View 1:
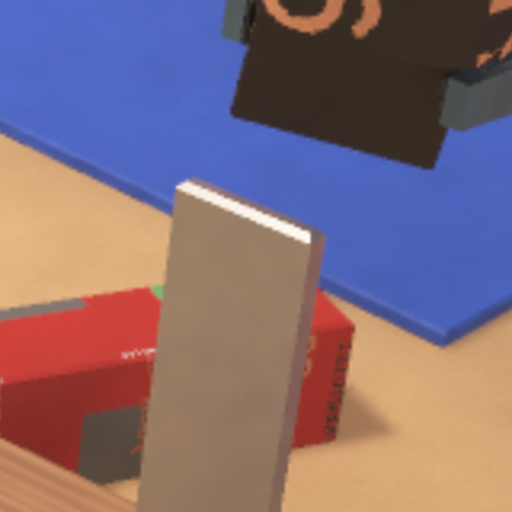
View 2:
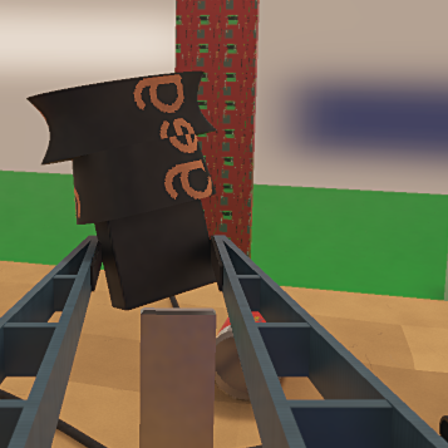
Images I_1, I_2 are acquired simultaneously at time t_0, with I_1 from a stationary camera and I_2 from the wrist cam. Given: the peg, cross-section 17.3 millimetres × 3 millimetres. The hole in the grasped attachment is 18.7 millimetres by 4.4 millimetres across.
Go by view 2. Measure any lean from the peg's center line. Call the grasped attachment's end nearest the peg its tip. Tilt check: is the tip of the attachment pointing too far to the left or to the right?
right

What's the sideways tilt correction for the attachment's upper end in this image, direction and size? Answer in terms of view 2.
Right, 13°

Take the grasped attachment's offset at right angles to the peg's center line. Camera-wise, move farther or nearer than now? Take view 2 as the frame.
Farther

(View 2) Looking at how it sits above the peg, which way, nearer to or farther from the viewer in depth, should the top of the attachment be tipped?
Toward the viewer

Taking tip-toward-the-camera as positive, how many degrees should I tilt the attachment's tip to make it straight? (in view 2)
-10 degrees

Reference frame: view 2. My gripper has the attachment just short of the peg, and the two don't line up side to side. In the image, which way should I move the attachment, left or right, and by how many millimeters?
Right, 2.7 mm

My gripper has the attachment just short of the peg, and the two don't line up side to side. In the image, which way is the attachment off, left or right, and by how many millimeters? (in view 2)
Left, 2.7 mm

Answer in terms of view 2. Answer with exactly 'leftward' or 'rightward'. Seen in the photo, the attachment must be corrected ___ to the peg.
rightward
